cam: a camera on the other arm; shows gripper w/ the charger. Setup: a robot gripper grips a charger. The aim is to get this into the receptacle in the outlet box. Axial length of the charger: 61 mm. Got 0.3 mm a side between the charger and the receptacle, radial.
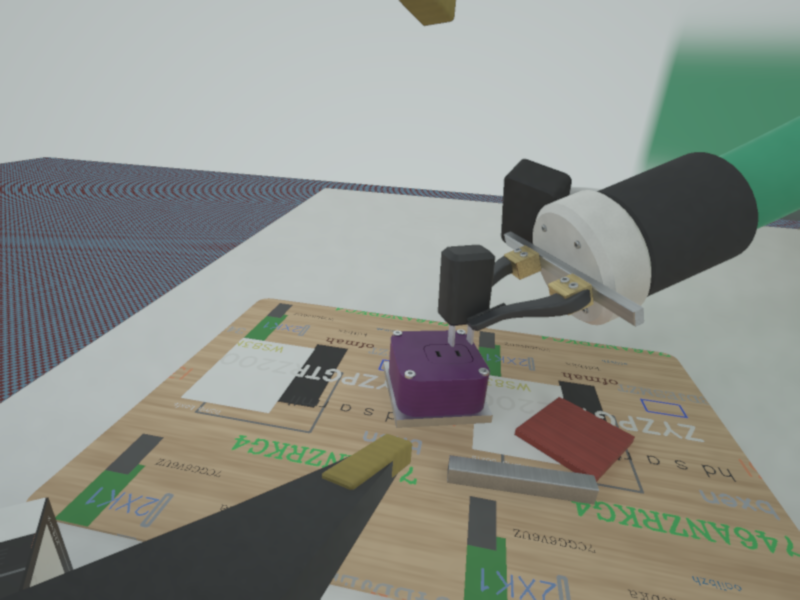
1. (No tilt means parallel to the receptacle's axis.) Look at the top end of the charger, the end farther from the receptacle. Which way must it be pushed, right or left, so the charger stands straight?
Right
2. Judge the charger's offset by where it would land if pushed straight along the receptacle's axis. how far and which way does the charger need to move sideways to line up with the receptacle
6.7 mm left
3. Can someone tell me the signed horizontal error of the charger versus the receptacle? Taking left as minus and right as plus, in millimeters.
+6.7 mm
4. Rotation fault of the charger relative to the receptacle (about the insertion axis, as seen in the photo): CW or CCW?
CCW
